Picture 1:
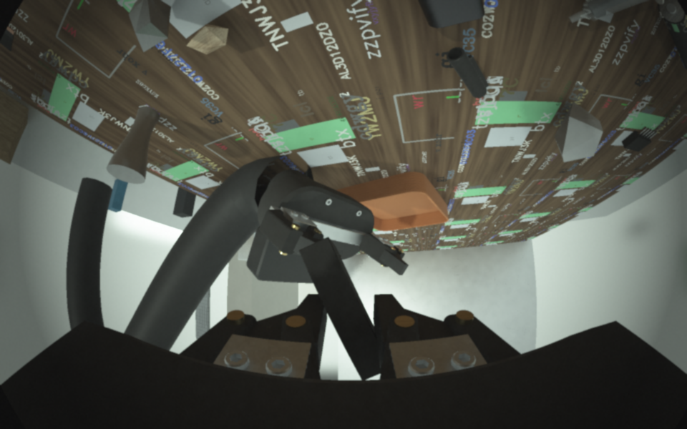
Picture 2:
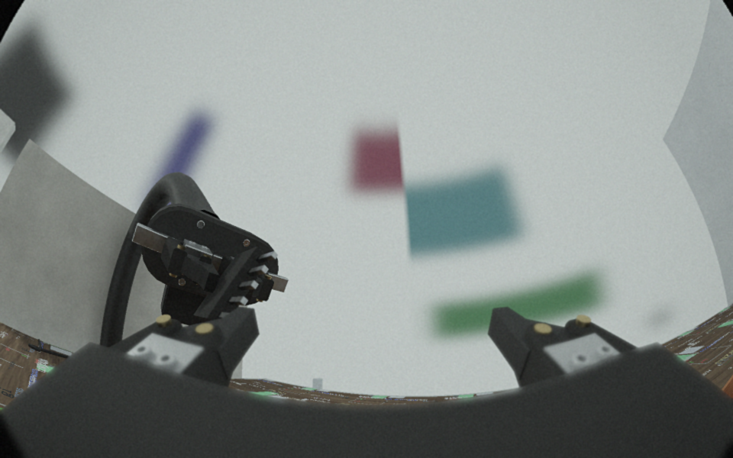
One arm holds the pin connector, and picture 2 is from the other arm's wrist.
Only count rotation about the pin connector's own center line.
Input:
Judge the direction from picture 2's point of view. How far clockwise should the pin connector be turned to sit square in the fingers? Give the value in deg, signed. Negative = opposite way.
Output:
-25
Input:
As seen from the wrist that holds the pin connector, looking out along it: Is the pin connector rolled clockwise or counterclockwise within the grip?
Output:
Counterclockwise
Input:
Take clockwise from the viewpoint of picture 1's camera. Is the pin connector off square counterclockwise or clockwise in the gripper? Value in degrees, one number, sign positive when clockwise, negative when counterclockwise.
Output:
-25
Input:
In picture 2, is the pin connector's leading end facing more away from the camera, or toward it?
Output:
Toward
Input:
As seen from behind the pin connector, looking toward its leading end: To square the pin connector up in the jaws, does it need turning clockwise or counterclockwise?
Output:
Clockwise
